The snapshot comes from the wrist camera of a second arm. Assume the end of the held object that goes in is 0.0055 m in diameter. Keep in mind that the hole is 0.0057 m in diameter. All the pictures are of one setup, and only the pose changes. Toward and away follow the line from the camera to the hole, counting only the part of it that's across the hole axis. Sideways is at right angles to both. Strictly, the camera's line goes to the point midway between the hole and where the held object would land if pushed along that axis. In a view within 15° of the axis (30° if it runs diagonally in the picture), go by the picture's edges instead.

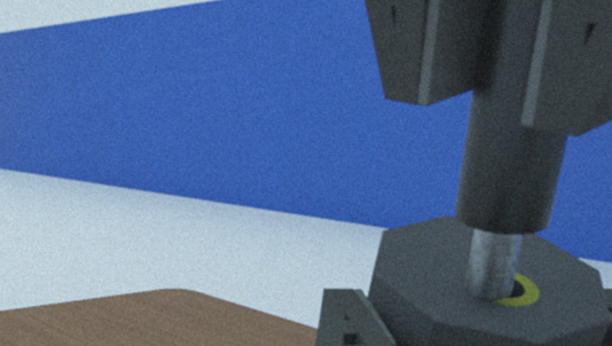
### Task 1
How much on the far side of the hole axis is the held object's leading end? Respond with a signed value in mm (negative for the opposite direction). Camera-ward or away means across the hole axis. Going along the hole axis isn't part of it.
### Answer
-3.6
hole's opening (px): [502, 286]

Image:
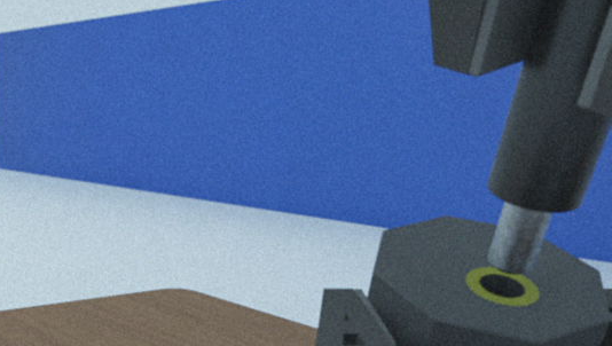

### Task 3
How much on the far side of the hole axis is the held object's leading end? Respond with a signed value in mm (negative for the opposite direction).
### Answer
0.0
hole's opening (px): [502, 286]

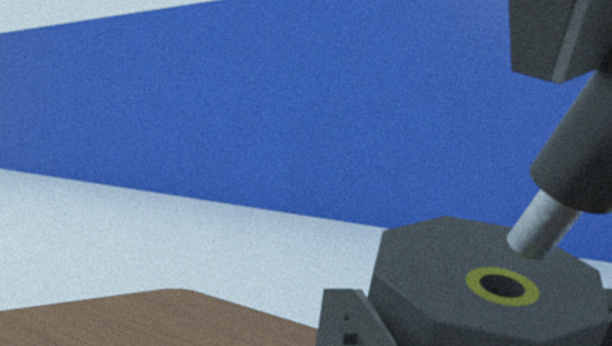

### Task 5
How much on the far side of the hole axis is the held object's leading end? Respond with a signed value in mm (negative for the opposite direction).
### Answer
2.9
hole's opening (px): [502, 286]

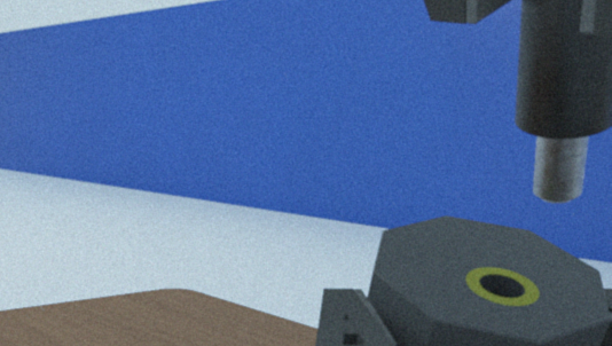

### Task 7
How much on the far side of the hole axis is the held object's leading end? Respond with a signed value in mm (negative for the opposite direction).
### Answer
6.2
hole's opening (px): [502, 286]
